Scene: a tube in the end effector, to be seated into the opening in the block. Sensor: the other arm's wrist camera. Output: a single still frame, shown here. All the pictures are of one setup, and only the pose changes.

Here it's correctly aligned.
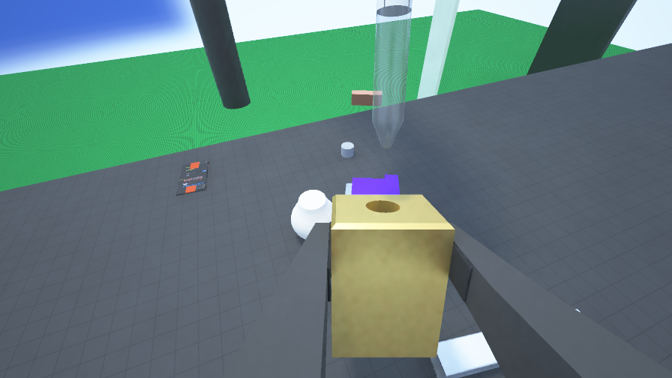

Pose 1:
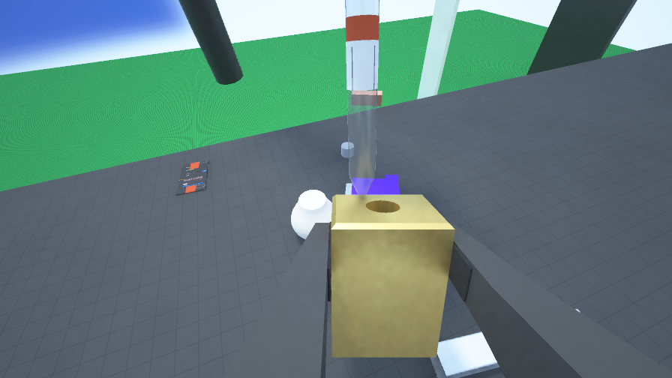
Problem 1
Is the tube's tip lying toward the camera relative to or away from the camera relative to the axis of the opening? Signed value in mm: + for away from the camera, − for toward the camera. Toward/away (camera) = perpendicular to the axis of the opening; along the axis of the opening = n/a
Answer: 12.2

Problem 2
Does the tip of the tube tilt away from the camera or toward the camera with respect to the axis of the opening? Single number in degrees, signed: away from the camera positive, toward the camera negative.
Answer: 9

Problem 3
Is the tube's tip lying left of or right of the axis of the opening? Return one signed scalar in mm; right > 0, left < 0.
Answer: -10.5
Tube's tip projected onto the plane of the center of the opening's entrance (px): (362, 196)

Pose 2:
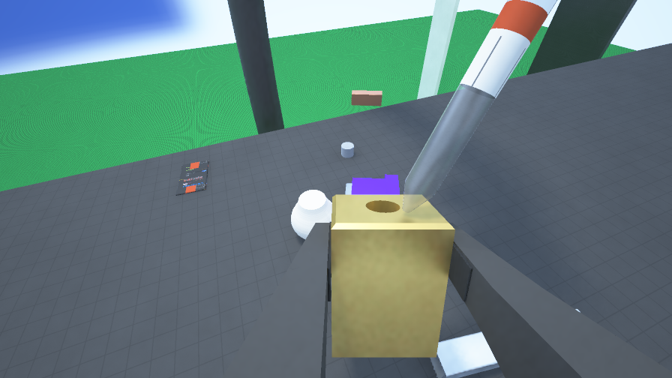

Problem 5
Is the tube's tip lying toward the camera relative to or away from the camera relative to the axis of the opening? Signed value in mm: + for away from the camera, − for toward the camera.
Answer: -9.2

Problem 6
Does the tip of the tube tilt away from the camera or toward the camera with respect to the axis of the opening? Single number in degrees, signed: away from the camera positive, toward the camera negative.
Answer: 1

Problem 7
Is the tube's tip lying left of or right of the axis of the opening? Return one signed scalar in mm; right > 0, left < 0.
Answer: 10.4
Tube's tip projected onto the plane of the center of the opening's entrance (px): (405, 215)

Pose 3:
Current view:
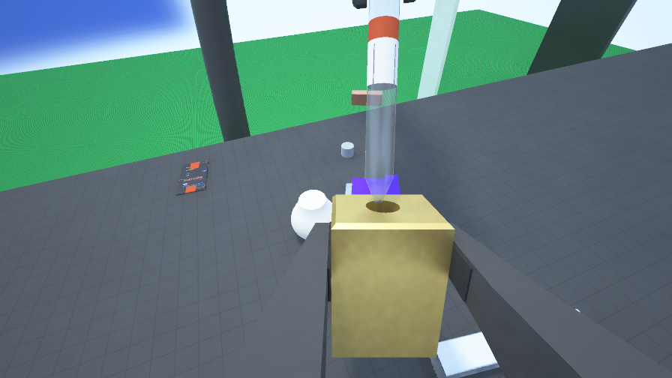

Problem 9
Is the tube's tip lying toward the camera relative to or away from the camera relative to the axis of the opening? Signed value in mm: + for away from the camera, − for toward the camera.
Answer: 0.3

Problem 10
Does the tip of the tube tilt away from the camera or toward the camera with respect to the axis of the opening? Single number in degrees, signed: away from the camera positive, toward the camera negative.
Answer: -10

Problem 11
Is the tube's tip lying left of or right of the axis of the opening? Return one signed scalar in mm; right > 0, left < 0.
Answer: -2.3
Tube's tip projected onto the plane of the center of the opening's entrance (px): (378, 205)

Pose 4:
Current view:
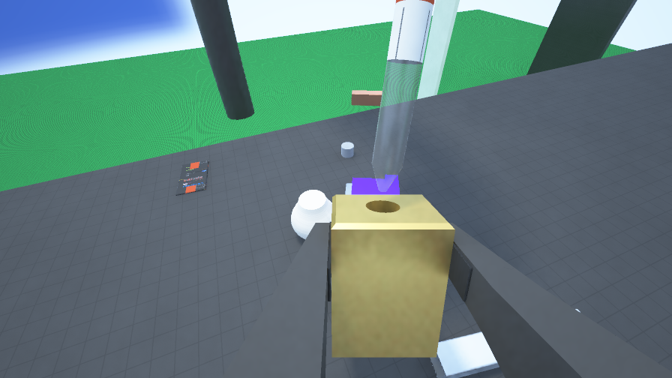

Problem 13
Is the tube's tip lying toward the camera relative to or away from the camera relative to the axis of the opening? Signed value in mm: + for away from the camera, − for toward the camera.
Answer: -4.3

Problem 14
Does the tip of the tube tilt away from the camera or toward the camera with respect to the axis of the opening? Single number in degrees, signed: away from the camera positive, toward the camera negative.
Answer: 2

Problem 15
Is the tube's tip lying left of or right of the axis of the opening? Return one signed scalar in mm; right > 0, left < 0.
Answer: -0.5
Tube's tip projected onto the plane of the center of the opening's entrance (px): (381, 209)

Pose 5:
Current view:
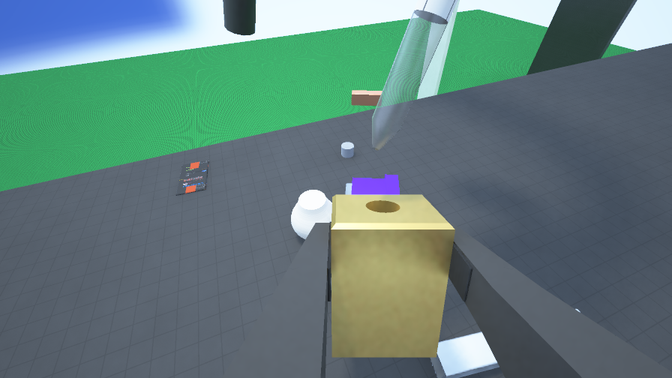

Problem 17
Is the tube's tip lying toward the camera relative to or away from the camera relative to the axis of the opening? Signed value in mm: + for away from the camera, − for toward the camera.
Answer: 0.6

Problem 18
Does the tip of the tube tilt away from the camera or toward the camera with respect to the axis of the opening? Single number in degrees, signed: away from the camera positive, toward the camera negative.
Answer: 5

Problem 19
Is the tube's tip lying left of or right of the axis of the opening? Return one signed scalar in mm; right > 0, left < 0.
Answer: -4.6
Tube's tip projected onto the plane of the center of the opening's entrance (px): (373, 205)

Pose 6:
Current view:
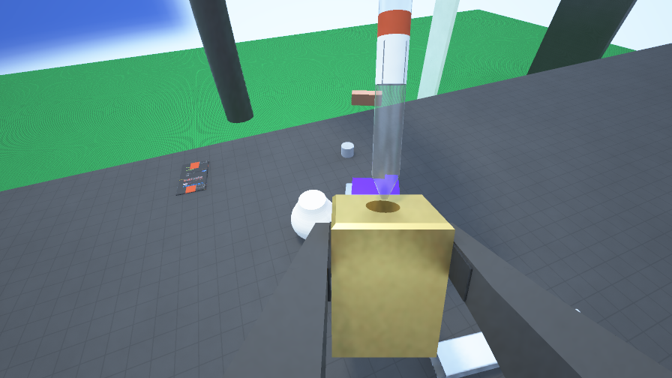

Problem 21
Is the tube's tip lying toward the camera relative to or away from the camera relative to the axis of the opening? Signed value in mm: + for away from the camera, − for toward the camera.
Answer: 7.0

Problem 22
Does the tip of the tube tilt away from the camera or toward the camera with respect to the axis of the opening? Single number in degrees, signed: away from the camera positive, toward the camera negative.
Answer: 0

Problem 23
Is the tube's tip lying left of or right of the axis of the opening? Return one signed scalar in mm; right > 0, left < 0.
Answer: 0.4
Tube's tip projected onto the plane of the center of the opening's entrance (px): (383, 201)

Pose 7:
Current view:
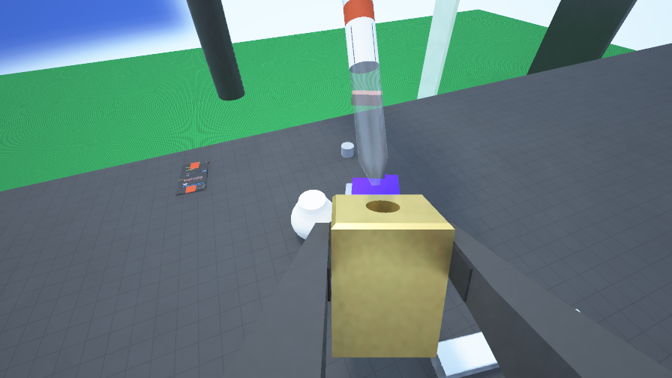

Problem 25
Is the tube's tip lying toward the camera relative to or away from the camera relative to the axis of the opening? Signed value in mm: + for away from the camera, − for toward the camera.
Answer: -3.0

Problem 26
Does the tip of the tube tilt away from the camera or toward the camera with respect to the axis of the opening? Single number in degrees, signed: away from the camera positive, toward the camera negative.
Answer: -14

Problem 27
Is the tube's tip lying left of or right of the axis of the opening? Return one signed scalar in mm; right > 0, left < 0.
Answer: -3.7
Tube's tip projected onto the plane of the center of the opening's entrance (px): (374, 208)
